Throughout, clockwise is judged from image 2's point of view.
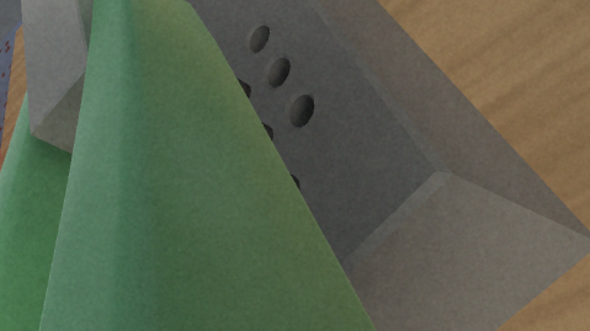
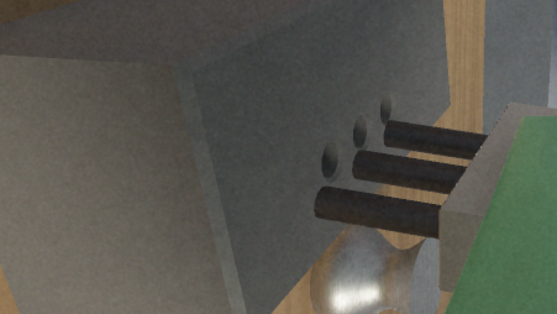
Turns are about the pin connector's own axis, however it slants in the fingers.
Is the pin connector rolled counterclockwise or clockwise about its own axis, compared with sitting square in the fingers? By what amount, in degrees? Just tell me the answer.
0°
